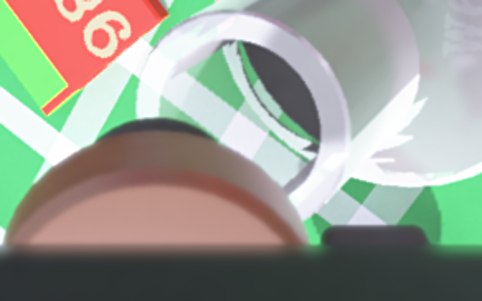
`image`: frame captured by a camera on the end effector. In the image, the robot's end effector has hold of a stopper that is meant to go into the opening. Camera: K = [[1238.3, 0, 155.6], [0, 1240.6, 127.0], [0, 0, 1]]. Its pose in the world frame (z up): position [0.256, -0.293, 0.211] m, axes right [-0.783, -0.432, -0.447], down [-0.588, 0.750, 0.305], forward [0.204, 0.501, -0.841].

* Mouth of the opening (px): x=237, y=124
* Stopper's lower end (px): x=156, y=198
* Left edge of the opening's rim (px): x=158, y=111
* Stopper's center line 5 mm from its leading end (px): x=156, y=219
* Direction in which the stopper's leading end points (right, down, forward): [0.00, -0.32, 0.95]
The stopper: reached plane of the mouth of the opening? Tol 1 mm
No
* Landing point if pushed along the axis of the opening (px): x=237, y=133
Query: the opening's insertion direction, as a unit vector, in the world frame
[0.00, 0.00, -1.00]
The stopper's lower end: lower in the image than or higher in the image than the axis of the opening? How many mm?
1.0 mm lower
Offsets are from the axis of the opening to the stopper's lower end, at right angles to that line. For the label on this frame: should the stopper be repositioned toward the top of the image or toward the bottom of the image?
Top
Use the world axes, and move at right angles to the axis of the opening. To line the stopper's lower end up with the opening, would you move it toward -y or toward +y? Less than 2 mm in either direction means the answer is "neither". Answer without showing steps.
neither
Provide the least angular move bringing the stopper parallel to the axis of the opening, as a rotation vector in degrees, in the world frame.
[-14, 23, 0]
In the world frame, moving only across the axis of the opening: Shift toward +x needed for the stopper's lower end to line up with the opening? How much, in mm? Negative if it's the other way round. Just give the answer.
+0.5
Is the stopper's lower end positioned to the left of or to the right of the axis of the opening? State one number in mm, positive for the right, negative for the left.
+0.1
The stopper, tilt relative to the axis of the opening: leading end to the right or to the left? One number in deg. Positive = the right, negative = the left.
-27
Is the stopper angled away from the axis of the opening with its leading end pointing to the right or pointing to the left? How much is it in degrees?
27 deg left
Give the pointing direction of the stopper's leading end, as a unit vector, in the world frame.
[0.38, 0.23, -0.89]
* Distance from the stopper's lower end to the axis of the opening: 1.0 mm
